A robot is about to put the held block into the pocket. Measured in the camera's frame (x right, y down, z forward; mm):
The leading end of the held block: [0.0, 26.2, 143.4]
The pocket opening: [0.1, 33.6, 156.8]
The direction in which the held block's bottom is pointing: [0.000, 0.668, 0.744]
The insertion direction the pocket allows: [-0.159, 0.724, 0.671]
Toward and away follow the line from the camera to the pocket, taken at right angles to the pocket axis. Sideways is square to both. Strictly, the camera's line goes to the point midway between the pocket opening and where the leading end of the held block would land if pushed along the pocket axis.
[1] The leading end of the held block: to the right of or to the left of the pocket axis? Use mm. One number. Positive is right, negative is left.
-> -1.4

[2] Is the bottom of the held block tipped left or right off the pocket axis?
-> right

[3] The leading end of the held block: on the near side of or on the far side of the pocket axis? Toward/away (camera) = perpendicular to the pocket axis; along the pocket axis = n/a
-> near side

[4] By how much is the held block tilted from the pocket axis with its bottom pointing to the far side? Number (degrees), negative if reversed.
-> 7
